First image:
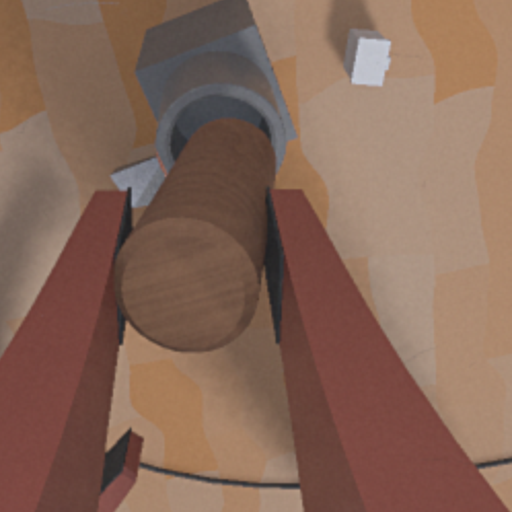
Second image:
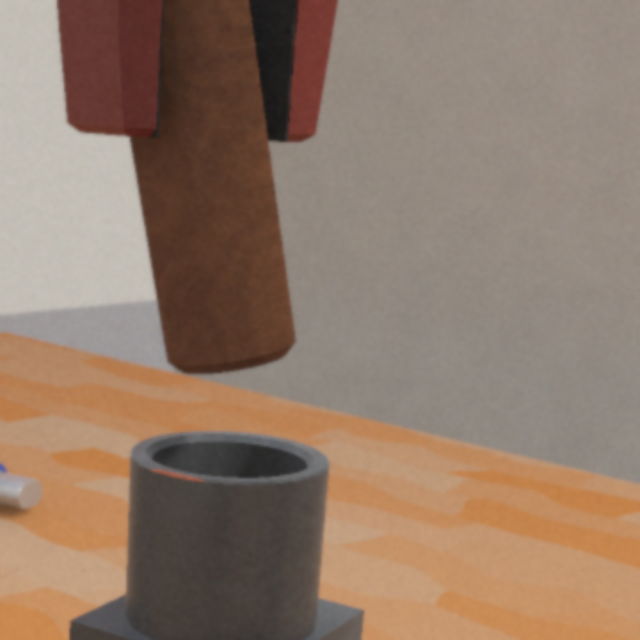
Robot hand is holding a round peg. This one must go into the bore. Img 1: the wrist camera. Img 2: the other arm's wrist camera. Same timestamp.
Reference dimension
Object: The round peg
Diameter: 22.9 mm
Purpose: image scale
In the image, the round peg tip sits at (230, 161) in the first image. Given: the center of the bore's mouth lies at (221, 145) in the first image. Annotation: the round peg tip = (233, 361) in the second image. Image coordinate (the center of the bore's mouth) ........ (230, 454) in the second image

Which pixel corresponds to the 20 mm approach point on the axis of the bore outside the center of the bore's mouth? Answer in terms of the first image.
(223, 179)
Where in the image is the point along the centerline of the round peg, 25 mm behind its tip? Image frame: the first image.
(217, 196)
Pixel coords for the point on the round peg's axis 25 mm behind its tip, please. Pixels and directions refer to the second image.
(210, 217)
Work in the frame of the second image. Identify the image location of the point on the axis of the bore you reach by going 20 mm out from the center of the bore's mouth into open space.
(236, 342)
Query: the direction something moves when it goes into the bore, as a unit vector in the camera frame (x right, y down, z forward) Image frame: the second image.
[-0.05, 0.95, 0.31]
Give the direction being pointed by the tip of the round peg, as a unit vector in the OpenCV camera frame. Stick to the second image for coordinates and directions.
[0.16, 0.94, 0.29]
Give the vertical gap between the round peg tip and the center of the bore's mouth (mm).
16.0 mm
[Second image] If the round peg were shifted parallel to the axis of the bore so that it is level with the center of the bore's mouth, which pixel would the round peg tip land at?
(228, 449)
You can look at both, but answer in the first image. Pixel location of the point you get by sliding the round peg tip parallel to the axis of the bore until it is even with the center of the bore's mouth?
(227, 135)
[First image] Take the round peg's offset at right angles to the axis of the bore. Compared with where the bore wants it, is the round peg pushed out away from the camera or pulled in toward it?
Pulled in
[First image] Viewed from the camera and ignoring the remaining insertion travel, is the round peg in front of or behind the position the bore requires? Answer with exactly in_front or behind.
in_front
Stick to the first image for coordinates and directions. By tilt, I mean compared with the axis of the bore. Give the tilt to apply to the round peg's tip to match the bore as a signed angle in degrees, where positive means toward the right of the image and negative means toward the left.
-8°
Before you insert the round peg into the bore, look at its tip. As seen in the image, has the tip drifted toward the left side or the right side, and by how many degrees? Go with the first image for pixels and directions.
The right side, 8 degrees
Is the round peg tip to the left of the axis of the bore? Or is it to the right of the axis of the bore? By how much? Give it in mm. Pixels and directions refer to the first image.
Right, 2.1 mm
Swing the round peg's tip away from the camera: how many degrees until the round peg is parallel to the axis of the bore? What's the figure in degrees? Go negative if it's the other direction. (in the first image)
-9
